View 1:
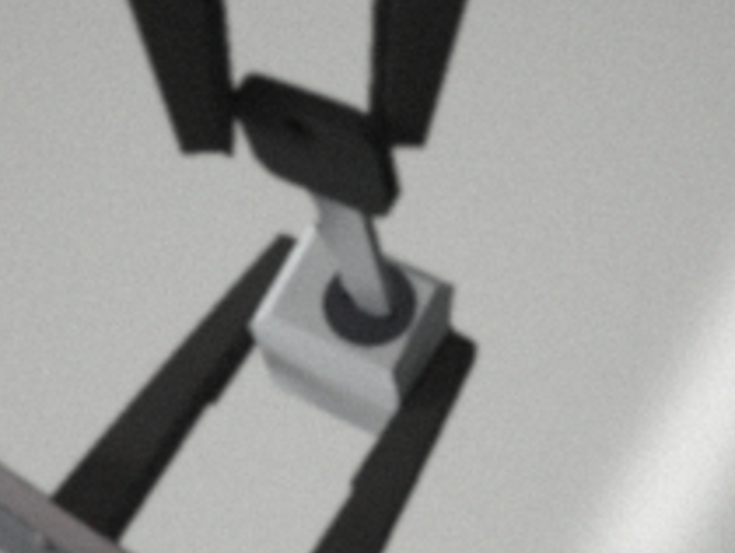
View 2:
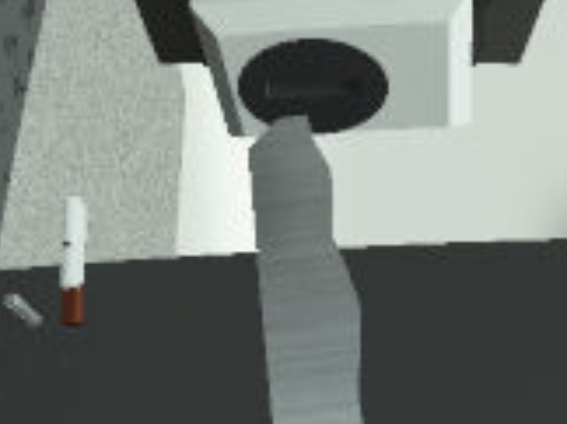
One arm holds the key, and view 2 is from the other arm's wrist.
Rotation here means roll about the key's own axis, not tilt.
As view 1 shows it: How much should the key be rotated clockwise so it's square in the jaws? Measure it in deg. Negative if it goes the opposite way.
-32
